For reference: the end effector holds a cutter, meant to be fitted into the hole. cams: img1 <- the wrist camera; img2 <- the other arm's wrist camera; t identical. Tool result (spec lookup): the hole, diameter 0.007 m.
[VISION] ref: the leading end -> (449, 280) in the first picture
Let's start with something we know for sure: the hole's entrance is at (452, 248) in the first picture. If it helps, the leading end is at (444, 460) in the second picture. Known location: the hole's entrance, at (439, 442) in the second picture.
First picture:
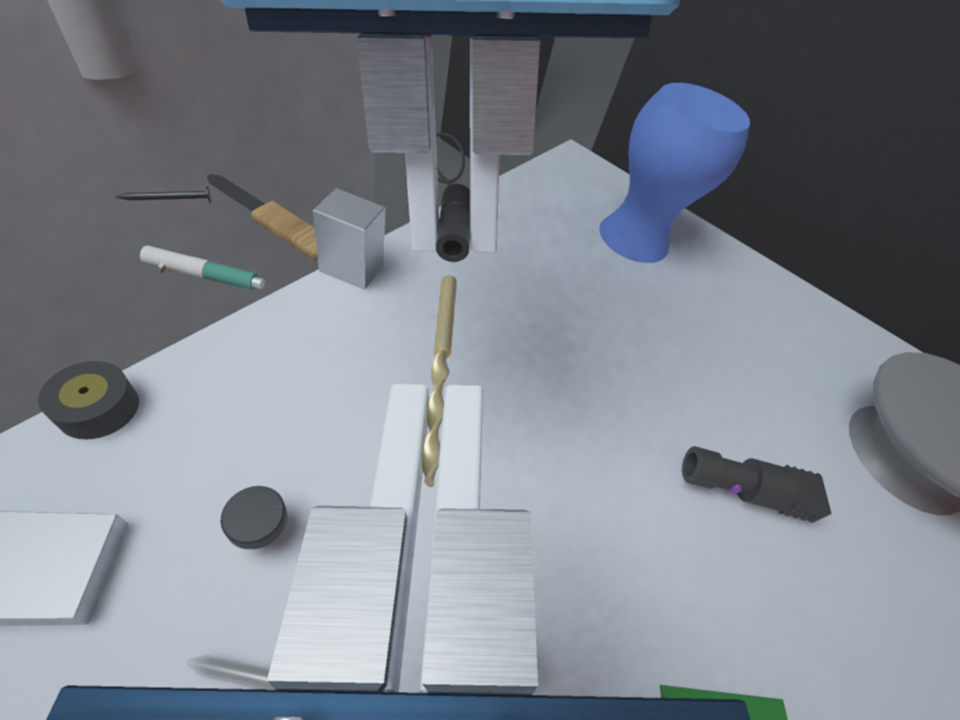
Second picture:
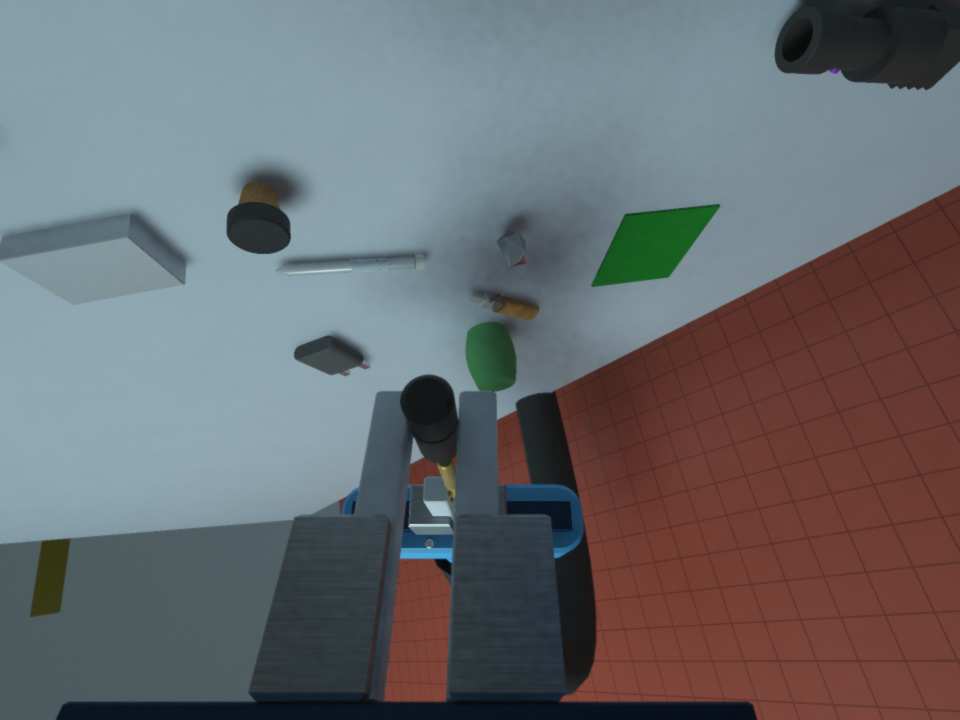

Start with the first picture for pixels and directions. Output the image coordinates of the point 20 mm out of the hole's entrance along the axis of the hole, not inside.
(449, 284)
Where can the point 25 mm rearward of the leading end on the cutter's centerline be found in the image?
(444, 333)
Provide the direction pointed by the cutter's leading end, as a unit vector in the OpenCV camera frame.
[0.02, -0.76, 0.64]
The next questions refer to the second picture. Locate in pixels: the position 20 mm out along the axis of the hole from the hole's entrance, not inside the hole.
(445, 459)
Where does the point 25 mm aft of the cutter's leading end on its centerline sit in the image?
(449, 477)
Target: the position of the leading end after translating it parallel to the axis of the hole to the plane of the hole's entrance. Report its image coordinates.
(439, 444)
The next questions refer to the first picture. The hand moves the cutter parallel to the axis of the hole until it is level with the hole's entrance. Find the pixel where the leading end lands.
(452, 246)
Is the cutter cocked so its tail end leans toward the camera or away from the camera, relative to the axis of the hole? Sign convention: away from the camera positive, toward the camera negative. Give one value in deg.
0
